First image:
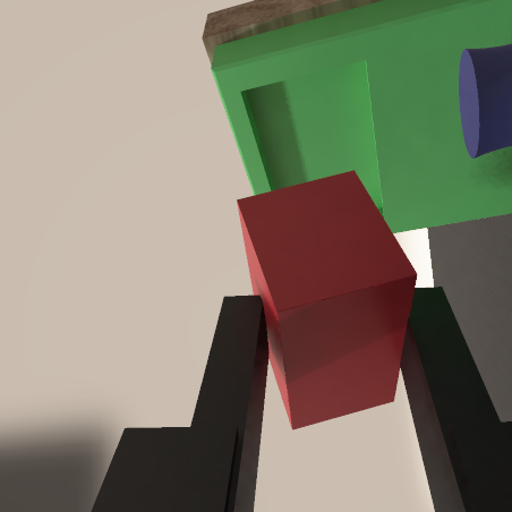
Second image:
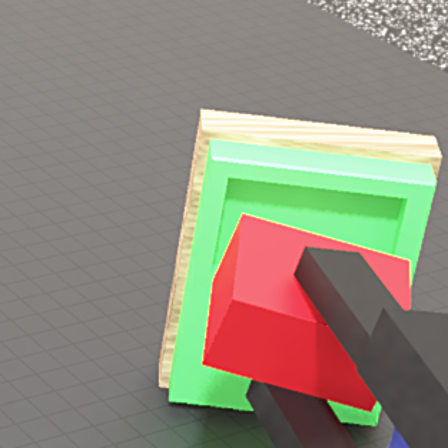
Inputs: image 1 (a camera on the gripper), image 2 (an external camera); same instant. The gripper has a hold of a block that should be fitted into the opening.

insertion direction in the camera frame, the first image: [0.04, -0.79, 0.62]
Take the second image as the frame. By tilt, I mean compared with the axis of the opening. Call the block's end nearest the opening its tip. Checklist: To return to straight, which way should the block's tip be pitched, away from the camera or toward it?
The tip should be pitched 14° away from the camera.
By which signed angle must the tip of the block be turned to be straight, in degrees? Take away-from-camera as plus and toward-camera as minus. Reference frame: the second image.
+14°
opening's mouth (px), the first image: (320, 163)
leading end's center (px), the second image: (309, 270)
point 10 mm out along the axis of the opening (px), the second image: (310, 250)
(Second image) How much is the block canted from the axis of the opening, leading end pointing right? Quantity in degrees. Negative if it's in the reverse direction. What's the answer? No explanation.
9
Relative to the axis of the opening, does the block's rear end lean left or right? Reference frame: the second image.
left
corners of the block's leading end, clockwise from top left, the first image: (236, 199), (354, 169), (348, 305), (259, 329)
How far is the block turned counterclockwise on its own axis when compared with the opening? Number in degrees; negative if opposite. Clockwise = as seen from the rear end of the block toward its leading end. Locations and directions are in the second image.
-9
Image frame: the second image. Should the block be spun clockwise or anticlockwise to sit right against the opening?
anticlockwise
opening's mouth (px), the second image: (307, 236)
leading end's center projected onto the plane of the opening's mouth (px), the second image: (300, 215)
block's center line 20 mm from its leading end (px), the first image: (323, 313)
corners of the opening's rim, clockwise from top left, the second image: (228, 177), (407, 198), (385, 293), (211, 272)
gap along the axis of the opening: 38 mm
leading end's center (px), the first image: (300, 260)
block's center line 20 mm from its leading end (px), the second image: (306, 316)
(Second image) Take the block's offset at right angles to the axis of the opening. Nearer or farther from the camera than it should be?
nearer
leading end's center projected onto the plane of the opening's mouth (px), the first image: (299, 177)
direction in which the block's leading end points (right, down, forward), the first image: [-0.24, -0.76, 0.60]
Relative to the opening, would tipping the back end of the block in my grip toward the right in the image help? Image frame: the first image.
No
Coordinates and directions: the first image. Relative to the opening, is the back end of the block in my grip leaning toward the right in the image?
Yes
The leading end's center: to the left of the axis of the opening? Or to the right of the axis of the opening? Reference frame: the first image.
left
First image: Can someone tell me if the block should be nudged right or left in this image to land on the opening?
It should be nudged right.
